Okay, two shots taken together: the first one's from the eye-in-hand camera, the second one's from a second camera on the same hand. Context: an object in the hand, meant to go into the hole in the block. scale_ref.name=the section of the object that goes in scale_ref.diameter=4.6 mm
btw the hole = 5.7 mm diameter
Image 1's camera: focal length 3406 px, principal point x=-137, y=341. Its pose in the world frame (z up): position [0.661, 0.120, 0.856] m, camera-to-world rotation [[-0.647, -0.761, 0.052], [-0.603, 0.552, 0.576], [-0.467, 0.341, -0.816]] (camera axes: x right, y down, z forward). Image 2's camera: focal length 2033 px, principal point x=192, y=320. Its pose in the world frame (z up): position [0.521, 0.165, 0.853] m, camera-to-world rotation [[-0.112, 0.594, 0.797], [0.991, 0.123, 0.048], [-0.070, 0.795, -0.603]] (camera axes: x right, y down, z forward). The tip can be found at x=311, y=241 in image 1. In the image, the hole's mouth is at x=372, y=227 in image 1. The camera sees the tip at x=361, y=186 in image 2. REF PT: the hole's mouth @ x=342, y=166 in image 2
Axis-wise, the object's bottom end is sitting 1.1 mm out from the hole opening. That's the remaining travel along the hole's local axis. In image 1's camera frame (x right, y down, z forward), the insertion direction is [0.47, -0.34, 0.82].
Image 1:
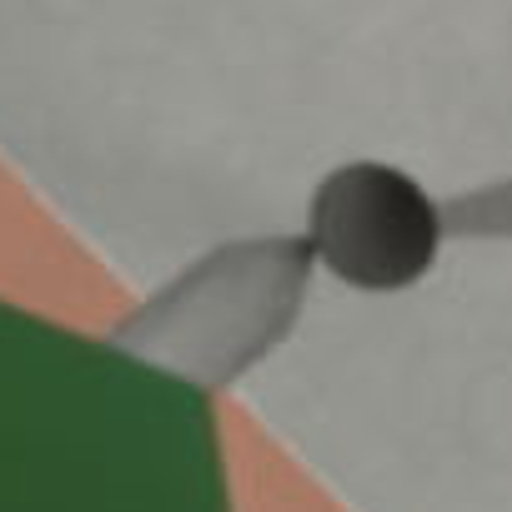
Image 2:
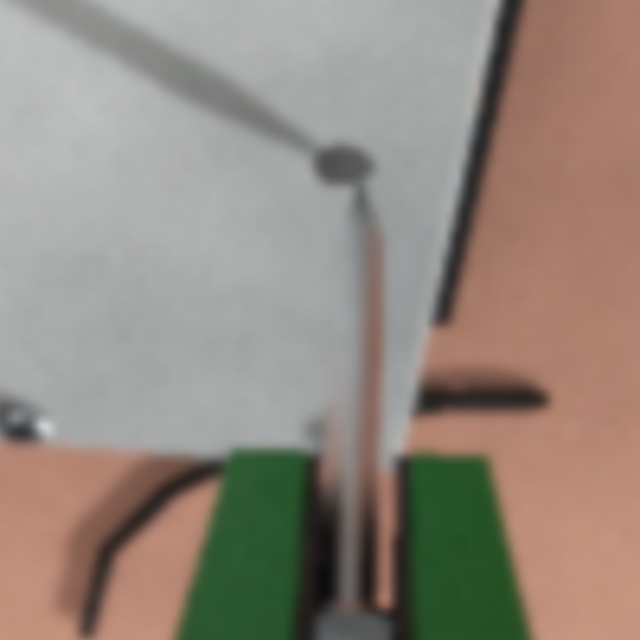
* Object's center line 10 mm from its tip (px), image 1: x=216, y=318
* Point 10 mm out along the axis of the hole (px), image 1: x=284, y=306
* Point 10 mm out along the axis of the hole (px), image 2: x=339, y=251
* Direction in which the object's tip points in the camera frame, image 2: [0.07, -0.80, 0.59]
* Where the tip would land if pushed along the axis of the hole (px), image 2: x=362, y=177
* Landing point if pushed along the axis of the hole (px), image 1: x=320, y=233
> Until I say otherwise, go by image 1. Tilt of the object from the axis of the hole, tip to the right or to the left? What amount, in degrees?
1 deg right
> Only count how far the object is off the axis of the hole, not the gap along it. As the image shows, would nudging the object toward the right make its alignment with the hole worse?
No
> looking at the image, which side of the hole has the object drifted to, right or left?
left
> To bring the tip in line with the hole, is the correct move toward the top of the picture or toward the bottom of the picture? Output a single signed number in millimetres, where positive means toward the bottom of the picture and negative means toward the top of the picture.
-0.7
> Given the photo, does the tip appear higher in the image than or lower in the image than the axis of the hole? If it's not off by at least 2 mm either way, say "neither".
neither
